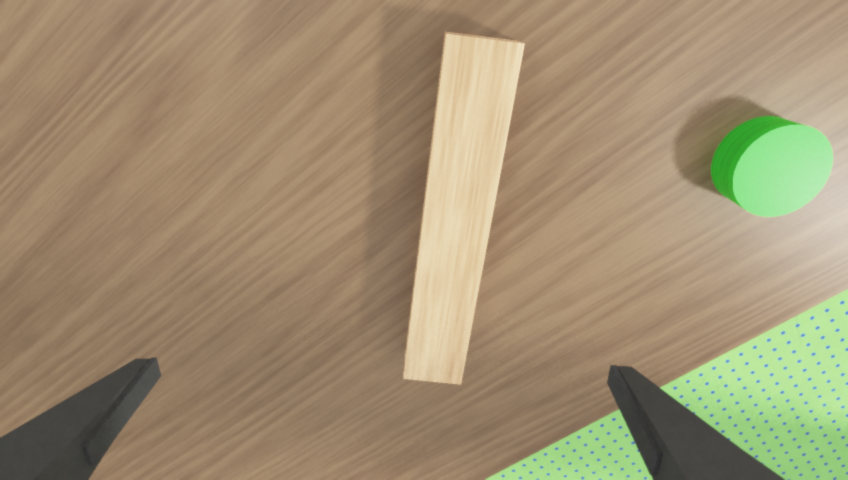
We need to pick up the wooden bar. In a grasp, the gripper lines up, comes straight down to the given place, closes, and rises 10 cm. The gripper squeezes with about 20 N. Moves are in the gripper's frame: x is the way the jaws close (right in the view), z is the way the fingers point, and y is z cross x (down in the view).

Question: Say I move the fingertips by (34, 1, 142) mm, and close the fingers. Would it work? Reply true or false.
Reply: true

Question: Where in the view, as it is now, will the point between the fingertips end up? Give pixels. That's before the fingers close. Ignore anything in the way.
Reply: (478, 180)

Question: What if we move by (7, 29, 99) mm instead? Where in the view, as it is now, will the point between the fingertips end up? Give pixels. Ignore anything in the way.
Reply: (420, 274)

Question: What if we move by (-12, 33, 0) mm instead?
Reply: (339, 470)
